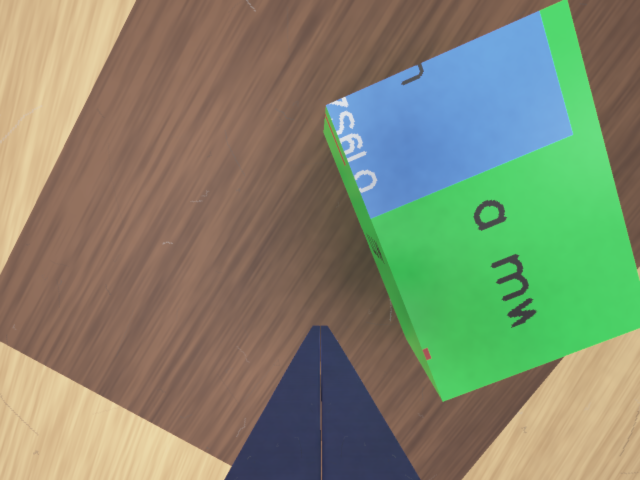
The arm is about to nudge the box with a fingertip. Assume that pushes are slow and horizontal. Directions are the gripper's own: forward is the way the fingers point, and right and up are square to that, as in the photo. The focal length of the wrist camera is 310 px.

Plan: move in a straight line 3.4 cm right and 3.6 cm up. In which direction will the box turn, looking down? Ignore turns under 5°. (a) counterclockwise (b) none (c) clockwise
c

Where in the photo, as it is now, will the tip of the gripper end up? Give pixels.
(424, 233)
